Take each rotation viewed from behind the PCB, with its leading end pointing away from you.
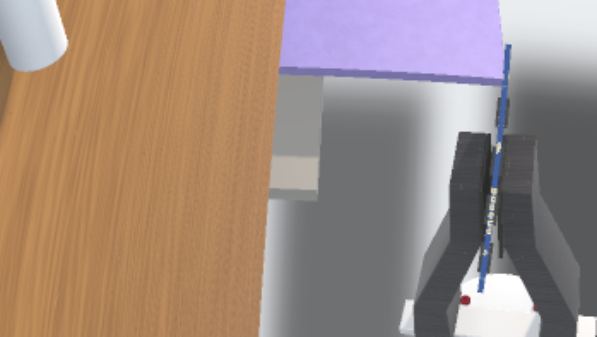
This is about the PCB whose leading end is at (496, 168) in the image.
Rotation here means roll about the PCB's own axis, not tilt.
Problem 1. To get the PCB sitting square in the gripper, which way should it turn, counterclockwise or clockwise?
clockwise
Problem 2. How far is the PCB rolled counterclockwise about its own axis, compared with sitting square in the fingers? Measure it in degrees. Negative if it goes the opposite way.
+4
